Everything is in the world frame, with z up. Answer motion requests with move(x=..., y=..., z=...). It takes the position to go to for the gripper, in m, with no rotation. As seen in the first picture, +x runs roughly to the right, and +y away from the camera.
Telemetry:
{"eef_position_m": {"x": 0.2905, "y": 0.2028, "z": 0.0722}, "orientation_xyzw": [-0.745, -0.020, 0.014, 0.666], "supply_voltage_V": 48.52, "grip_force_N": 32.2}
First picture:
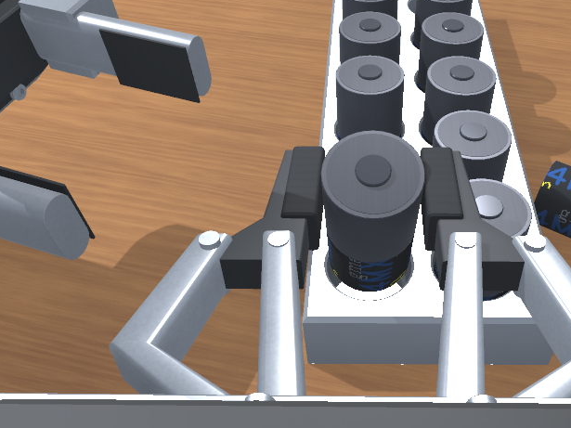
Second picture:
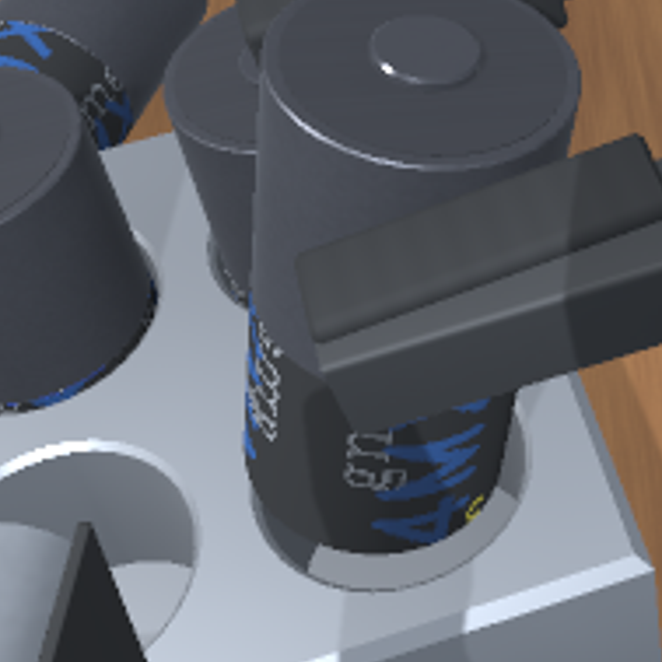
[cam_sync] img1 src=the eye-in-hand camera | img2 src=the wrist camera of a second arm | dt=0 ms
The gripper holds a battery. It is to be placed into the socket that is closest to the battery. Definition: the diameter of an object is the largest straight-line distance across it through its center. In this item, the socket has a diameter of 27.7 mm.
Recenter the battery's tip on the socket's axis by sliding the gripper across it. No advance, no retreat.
move(x=0.2905, y=0.2016, z=0.0722)
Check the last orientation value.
[-0.745, -0.020, 0.014, 0.666]
